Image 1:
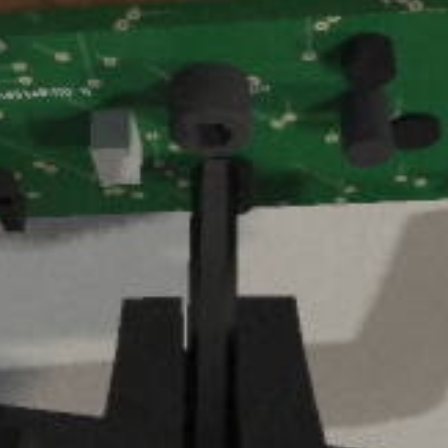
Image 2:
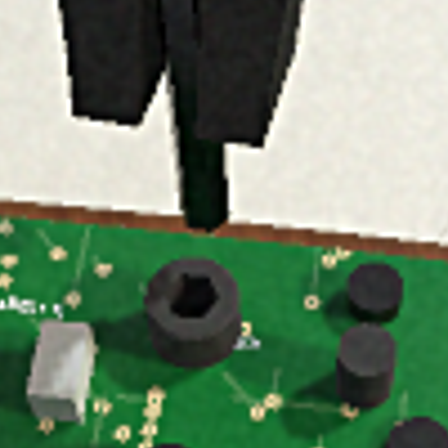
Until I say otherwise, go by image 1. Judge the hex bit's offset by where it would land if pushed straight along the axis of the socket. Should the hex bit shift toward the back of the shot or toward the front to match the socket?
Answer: Toward the back
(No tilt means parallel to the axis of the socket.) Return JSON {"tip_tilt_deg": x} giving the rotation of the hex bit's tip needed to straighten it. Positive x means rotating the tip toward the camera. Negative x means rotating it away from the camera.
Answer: {"tip_tilt_deg": 4}
